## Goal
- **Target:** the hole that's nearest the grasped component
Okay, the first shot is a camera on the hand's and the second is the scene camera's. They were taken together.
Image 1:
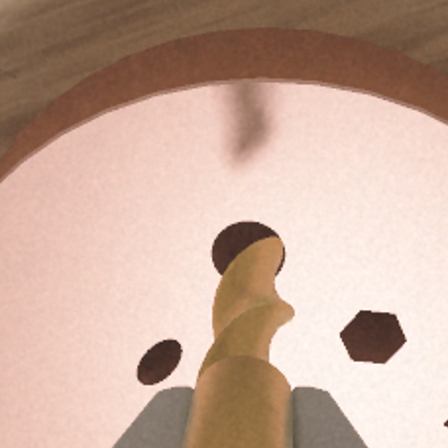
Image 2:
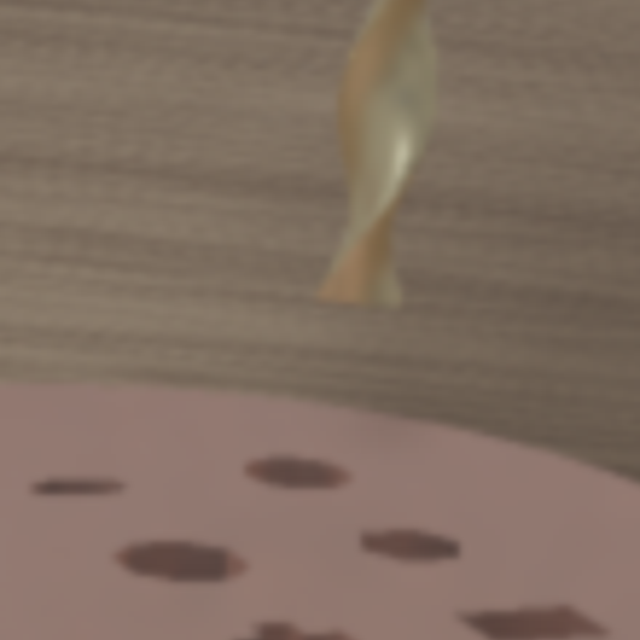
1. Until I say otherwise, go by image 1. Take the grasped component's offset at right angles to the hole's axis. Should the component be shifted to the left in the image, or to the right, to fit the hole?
It should be shifted to the left.

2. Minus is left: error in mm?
1.7 mm

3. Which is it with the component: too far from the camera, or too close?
Too close to the camera, 7.4 mm.

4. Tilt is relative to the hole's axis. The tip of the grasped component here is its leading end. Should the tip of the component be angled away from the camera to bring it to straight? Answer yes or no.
no

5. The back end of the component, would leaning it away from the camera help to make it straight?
Yes

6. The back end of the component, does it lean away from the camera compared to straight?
No
